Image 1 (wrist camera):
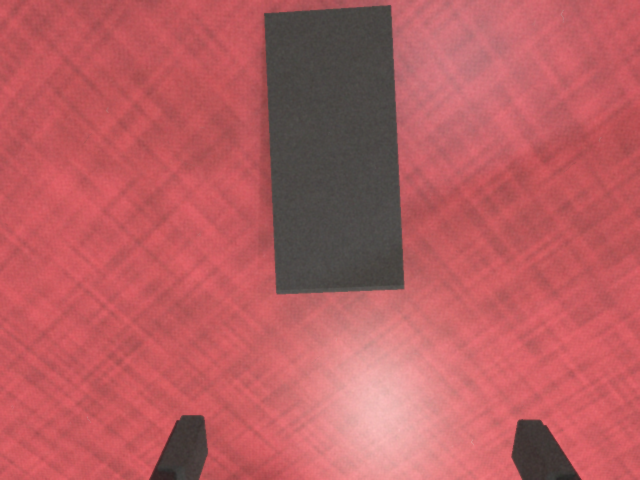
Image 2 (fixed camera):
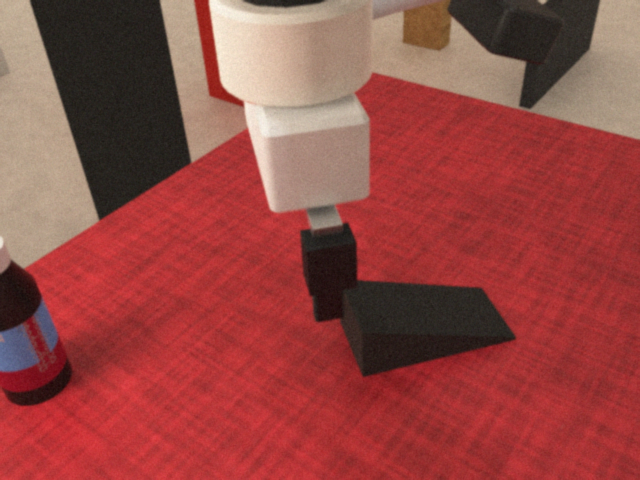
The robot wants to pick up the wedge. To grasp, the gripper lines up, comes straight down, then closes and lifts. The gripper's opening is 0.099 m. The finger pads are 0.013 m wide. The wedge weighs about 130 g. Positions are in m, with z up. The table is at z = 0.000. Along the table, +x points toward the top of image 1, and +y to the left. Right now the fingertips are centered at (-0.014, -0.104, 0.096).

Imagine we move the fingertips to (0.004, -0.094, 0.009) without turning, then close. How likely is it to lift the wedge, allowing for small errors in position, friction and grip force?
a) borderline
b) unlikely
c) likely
a

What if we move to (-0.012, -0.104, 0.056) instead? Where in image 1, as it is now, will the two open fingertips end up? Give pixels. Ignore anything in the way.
(232, 359) and (475, 361)

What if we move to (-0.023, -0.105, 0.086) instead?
(218, 432) and (500, 436)
